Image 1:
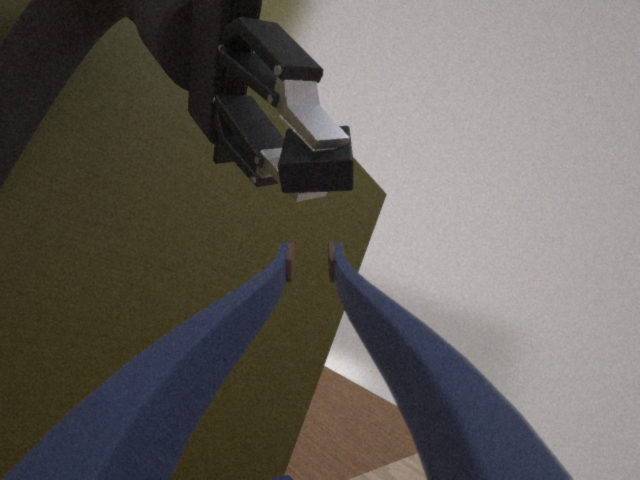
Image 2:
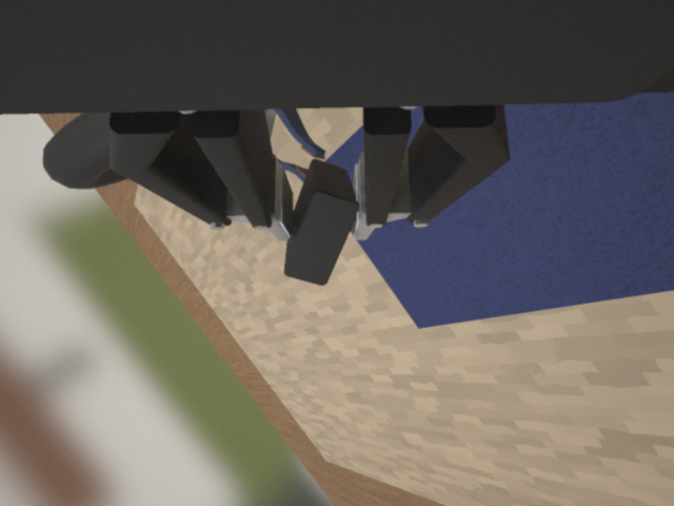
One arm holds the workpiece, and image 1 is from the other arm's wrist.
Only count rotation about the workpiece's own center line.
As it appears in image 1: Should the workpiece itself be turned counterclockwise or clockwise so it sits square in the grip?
clockwise
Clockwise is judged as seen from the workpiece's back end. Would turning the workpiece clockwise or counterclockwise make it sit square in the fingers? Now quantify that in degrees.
counterclockwise, 22°
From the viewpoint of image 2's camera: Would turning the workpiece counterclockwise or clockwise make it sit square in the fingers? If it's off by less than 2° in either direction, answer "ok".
counterclockwise
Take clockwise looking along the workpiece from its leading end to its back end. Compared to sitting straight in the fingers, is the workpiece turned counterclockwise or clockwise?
counterclockwise
